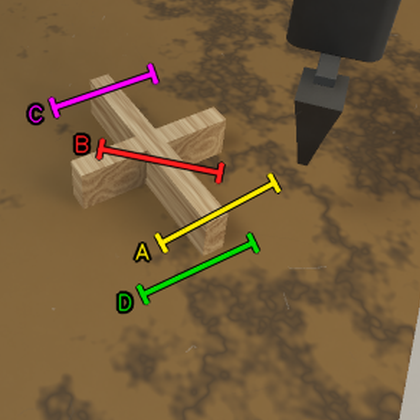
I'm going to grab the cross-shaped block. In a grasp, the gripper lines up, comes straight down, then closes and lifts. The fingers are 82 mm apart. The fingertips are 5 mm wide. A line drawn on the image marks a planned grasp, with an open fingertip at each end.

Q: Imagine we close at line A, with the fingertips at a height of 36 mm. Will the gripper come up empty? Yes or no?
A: Yes
